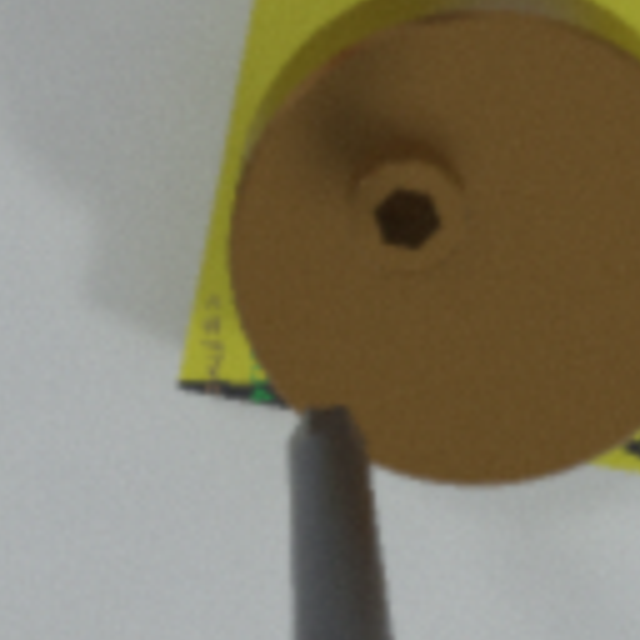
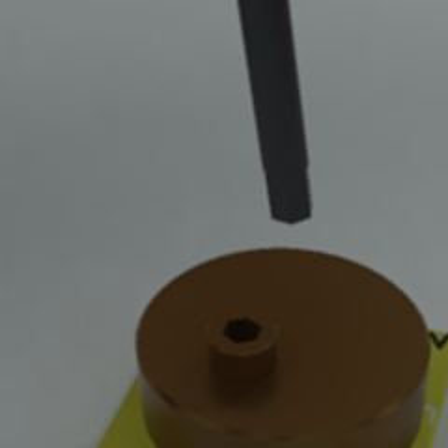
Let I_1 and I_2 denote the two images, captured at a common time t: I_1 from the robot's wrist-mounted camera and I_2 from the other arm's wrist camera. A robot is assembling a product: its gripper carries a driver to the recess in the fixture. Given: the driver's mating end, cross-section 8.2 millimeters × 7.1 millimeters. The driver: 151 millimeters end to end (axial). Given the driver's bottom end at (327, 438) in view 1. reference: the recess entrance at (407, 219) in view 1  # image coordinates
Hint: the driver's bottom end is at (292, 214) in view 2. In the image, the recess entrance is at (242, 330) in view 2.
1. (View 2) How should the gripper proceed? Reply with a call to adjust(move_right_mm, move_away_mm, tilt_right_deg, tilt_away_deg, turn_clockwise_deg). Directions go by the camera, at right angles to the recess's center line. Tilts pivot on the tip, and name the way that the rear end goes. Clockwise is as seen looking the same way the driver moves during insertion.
adjust(-9.7, 9.9, 7, -3, 12)
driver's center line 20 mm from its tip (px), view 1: (332, 508)
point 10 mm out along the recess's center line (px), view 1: (408, 250)
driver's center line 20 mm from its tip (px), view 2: (278, 111)
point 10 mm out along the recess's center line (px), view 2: (241, 292)
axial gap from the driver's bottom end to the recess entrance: 35.9 mm
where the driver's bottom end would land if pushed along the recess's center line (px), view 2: (290, 363)
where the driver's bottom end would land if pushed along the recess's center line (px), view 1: (332, 302)
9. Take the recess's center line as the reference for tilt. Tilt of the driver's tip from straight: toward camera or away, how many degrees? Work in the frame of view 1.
Away, 7.5°
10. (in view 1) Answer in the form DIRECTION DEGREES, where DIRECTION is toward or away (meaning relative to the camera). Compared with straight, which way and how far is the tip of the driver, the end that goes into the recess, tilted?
away 7.5
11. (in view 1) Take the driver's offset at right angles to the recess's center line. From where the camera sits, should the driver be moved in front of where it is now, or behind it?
in front
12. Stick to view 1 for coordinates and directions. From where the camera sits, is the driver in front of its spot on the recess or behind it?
behind
